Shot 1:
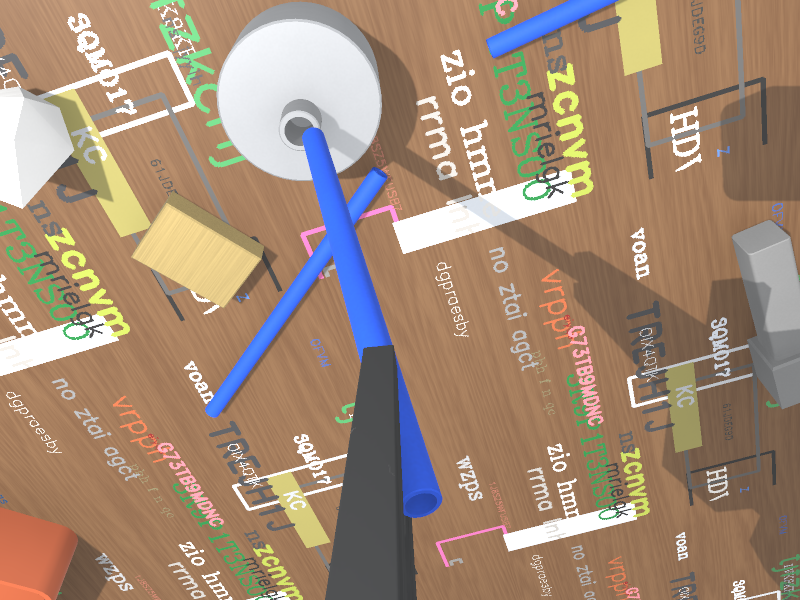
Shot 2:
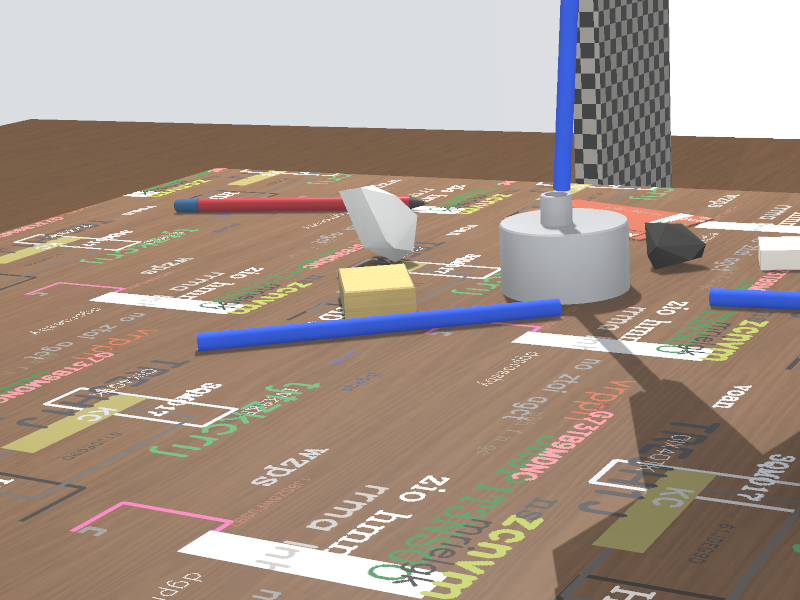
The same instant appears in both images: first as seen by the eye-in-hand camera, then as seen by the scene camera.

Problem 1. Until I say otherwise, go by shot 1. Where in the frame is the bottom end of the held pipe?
(313, 138)
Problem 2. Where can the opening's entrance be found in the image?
(299, 131)
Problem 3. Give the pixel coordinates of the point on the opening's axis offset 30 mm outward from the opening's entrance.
(293, 169)
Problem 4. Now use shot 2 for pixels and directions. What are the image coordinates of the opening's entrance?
(555, 193)
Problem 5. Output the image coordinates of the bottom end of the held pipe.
(561, 188)
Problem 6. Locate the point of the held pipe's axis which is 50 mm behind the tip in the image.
(566, 64)
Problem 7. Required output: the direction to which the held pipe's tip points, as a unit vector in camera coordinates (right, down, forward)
[0.00, 0.91, 0.40]
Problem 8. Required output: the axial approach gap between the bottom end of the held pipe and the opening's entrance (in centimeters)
0.27 cm
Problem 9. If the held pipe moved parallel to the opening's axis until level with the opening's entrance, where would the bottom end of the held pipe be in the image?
(561, 195)
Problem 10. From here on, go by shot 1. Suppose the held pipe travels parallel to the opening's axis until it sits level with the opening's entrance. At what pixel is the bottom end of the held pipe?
(313, 134)
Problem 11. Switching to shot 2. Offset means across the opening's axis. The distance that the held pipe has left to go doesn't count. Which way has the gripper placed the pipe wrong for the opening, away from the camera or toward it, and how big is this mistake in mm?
Toward the camera, 3.6 mm.
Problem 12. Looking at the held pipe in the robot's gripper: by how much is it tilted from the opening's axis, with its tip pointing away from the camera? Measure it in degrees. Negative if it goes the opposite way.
9
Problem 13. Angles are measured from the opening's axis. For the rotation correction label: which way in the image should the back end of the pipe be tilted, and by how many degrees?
Left, 4°
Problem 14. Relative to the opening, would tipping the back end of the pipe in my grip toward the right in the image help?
No
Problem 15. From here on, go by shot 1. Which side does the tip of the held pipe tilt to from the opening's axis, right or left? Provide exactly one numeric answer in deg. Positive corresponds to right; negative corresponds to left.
-9
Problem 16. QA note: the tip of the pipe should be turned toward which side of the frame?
Right
